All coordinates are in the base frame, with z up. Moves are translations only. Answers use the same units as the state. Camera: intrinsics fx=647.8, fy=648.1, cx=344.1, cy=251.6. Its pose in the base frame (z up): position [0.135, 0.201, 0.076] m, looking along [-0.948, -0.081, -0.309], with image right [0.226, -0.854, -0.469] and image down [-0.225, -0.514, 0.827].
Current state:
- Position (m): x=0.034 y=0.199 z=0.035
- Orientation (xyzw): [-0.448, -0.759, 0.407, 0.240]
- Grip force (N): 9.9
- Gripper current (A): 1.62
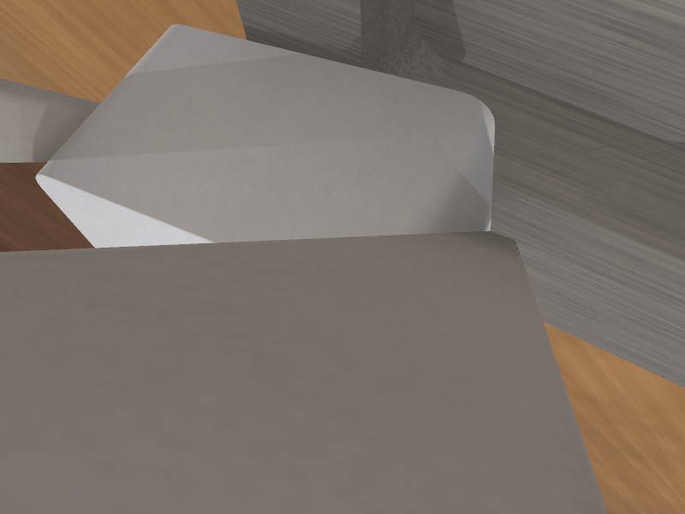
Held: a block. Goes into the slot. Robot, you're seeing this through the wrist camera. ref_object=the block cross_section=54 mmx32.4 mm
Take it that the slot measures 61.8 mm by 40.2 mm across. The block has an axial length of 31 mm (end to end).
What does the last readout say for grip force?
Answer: 9.9 N
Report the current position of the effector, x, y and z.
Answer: x=0.034 y=0.199 z=0.035
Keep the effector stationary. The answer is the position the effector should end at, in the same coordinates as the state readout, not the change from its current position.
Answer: x=0.034 y=0.199 z=0.035
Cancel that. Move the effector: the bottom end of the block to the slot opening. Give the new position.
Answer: x=0.063 y=0.172 z=0.030
